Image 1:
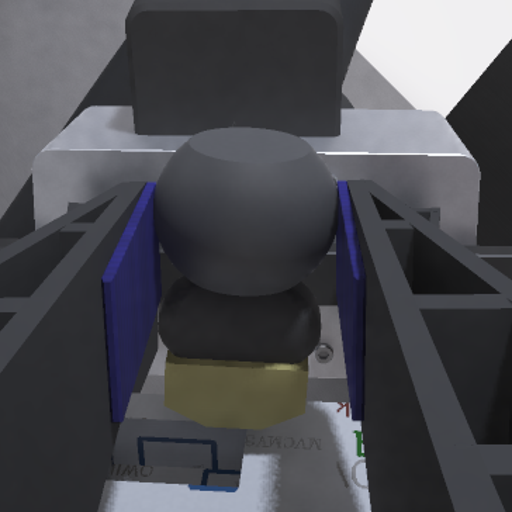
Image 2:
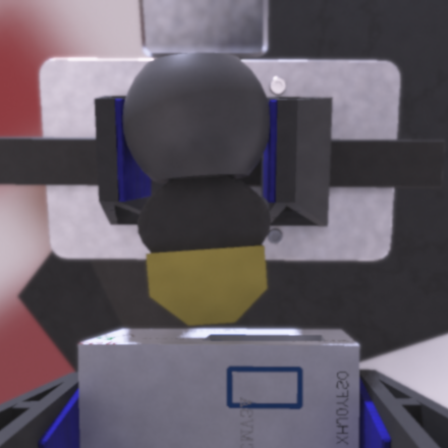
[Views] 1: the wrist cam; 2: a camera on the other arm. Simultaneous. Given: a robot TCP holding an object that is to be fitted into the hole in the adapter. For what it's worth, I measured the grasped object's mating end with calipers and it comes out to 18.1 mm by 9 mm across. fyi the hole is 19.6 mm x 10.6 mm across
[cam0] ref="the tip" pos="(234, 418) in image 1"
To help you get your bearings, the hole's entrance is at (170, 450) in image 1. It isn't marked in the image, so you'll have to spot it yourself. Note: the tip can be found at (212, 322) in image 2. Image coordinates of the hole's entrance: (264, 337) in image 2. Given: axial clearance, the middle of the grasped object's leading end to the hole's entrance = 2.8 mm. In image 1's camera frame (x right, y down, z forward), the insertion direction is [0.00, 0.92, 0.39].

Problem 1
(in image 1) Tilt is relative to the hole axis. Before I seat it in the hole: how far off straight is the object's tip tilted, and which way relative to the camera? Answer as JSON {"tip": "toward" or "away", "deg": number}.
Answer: {"tip": "toward", "deg": 3}
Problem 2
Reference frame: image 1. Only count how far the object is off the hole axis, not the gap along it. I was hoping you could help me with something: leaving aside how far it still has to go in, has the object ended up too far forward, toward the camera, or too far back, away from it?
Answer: back
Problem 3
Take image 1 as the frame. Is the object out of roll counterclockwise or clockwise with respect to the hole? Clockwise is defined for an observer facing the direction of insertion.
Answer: counterclockwise
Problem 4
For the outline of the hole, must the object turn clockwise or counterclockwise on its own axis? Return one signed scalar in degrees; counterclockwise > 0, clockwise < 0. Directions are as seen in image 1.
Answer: -4
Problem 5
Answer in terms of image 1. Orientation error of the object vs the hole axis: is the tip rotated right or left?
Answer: left
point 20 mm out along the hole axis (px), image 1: (161, 330)
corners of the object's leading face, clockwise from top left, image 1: (208, 407), (262, 410), (261, 429), (206, 426)
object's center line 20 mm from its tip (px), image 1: (241, 291)
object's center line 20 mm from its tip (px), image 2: (202, 197)
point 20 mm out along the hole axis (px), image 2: (264, 216)
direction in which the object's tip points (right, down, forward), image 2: [0.07, 0.99, 0.12]
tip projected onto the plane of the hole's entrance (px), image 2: (212, 339)
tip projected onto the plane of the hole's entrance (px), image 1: (235, 434)
